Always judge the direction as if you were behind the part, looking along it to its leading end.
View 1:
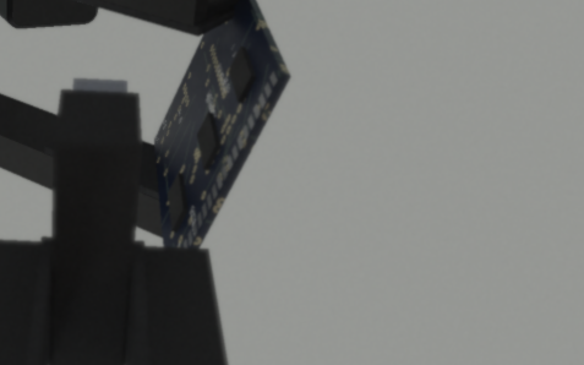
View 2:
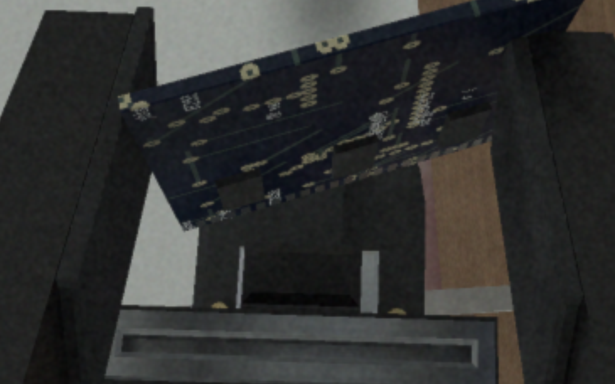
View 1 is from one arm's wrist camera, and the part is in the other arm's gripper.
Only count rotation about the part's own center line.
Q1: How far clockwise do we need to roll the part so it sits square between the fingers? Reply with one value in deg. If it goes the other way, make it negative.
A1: 18
